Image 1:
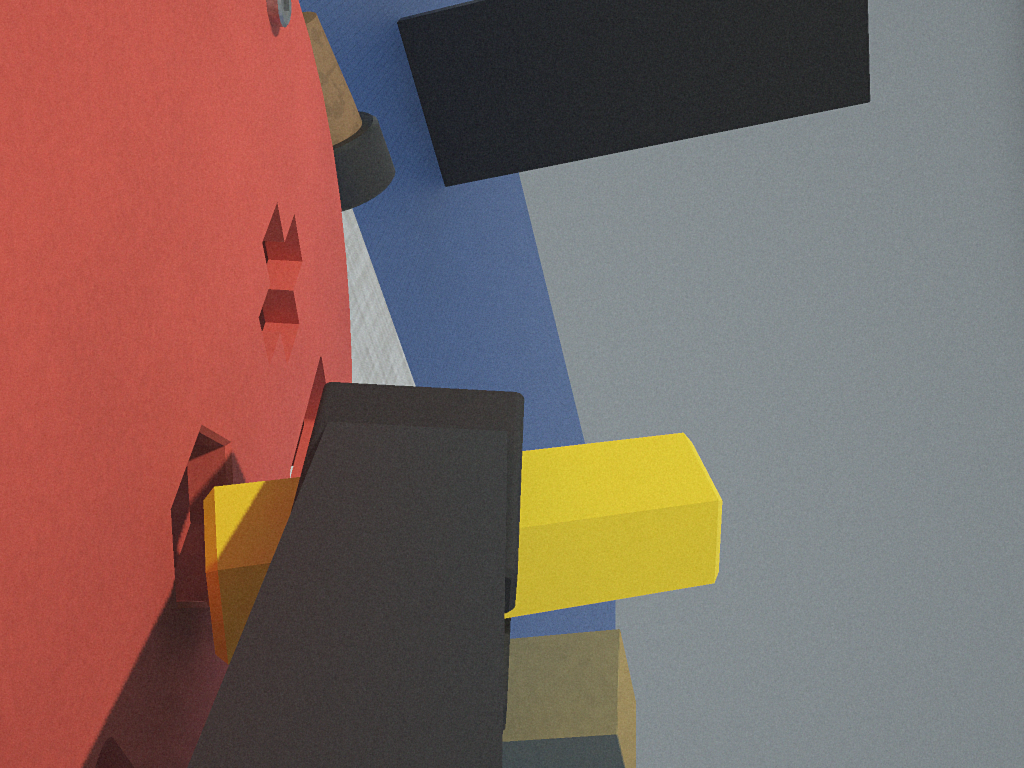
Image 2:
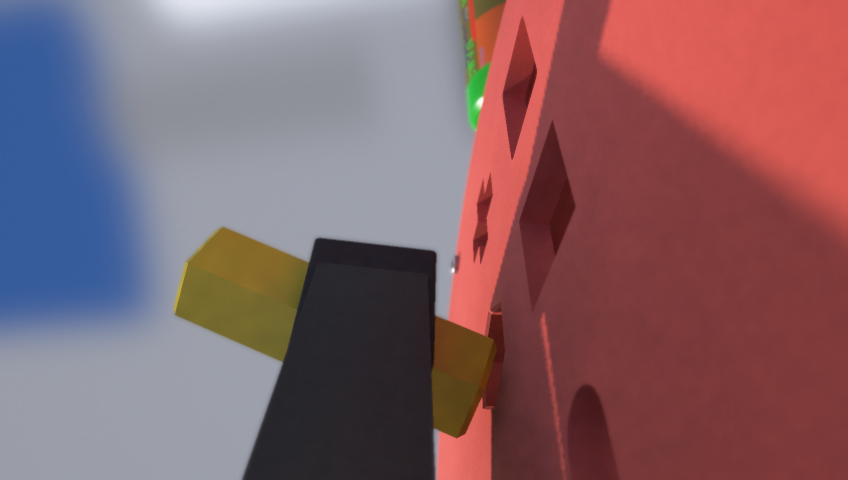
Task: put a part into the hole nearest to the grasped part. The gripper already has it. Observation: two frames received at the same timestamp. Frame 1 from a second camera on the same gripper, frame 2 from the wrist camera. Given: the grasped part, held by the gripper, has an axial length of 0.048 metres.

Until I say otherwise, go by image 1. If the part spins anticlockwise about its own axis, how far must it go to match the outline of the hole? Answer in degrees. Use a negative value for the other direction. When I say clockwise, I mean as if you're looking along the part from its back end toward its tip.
2
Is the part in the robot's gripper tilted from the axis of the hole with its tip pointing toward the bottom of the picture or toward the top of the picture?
Down
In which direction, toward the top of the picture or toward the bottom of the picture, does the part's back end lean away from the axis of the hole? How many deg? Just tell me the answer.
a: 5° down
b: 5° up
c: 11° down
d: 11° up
d
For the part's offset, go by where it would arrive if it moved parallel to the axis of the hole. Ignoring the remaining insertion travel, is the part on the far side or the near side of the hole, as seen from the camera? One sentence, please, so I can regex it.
It is on the near side.
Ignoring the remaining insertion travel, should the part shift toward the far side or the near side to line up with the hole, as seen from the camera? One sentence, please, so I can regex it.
It should shift toward the far side.
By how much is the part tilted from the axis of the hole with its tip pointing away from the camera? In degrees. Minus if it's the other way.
-14
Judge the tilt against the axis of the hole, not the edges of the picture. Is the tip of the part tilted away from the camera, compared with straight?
No
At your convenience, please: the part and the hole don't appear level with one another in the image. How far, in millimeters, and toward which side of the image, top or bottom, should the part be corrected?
Toward the top, 5 mm
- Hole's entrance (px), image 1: (206, 518)
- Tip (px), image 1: (212, 578)
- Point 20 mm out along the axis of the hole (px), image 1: (413, 530)
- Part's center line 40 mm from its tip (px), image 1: (617, 521)
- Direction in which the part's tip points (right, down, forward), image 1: [-0.96, 0.09, -0.27]
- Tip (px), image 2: (478, 390)
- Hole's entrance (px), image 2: (491, 356)
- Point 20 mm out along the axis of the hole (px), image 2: (370, 344)
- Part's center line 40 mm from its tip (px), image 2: (248, 292)
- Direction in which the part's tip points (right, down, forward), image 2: [0.92, 0.37, -0.09]
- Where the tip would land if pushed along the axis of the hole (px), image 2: (493, 392)
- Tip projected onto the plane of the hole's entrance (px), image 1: (186, 577)
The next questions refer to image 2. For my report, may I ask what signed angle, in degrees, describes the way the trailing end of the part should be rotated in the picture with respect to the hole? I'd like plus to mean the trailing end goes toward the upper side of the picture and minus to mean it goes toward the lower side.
-17°
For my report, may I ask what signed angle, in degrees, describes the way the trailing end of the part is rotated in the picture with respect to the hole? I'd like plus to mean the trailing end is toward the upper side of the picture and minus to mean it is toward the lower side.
+17°
